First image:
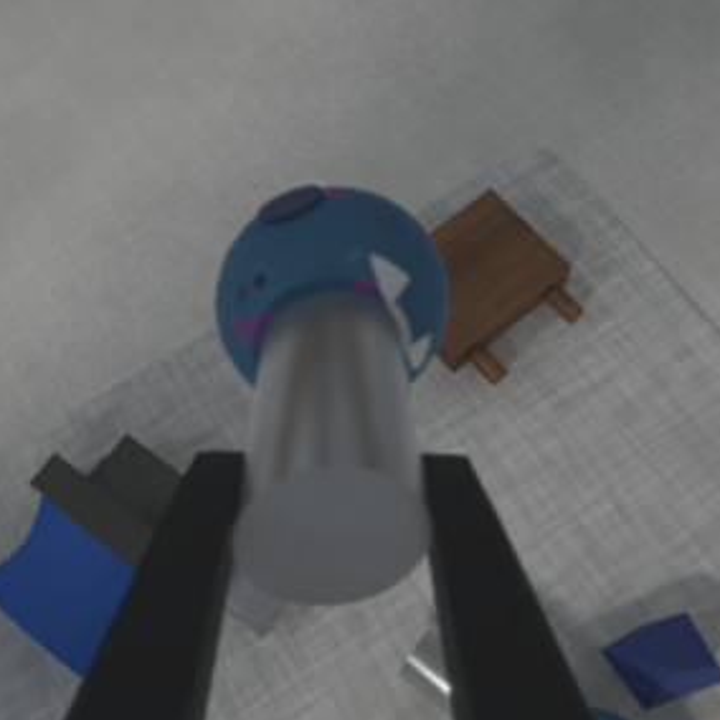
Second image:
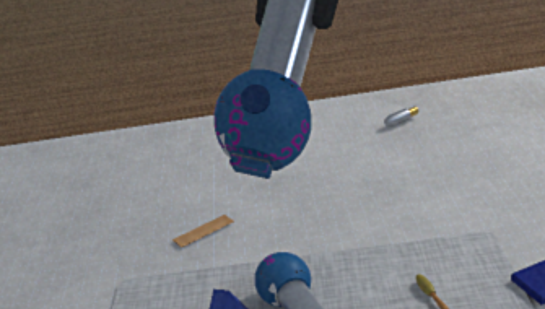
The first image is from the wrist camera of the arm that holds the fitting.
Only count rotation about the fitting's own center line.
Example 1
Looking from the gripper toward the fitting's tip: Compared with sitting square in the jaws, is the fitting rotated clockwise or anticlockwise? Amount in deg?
21 degrees anticlockwise

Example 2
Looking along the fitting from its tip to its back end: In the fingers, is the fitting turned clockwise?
Yes

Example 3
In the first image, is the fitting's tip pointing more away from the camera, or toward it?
Away

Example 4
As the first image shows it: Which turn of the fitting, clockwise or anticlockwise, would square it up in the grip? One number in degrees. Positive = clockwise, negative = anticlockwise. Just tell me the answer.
21

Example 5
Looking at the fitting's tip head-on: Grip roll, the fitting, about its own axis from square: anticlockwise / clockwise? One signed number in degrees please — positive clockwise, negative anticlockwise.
21
